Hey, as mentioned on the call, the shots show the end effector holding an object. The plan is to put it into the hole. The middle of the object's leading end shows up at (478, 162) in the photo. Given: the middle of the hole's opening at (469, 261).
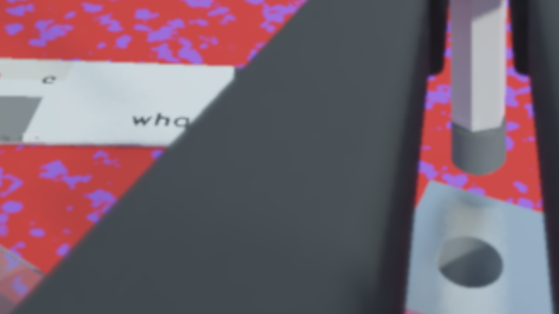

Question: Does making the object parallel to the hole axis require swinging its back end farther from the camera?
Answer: no
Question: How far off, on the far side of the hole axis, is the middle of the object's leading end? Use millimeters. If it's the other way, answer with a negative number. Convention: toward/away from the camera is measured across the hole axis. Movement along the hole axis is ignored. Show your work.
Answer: Bottom at (478, 162), hole at (469, 261)
Gap along the axis ≈ 5.4 mm
Pushed straight in, it lands at (473, 186)
Its miss has a component of 74.0 px farther from the camera
Scale that way ≈ 4.22 px/mm
Offset = 74.0 / 4.22 = 17.5 mm
So: 17.5
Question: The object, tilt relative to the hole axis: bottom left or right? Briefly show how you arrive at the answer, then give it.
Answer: Bottom at (478, 162)
30 mm back along its center line: (478, 5)
If it were straight, that would be at (504, 13)
The difference has a component of 28.0 px left
At about 6.17 px/mm, that's 28.0 / 6.17 = 4.5 mm
Its back end leans asin(4.5 / 30) = 9° that way, so its bottom points right
So: right
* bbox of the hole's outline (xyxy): [435, 236, 503, 288]
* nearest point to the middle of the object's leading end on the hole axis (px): (474, 235)
